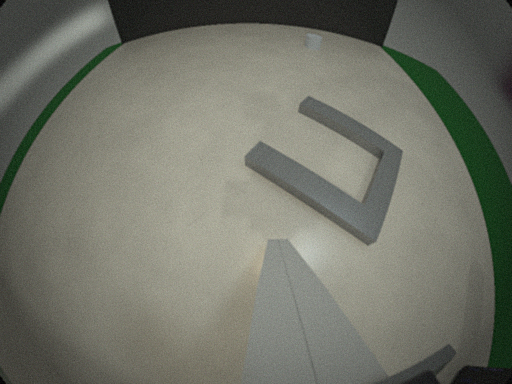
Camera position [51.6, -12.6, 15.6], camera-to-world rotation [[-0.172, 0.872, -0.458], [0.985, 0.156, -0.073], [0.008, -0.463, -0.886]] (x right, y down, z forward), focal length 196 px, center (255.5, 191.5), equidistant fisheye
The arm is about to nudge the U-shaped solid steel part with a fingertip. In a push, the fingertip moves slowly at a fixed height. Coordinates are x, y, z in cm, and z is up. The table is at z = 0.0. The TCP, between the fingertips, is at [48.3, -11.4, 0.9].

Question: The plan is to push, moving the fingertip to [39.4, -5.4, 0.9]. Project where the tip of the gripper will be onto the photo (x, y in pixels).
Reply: [346, 164]

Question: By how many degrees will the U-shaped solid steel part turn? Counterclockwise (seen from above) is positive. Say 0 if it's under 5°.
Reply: 0
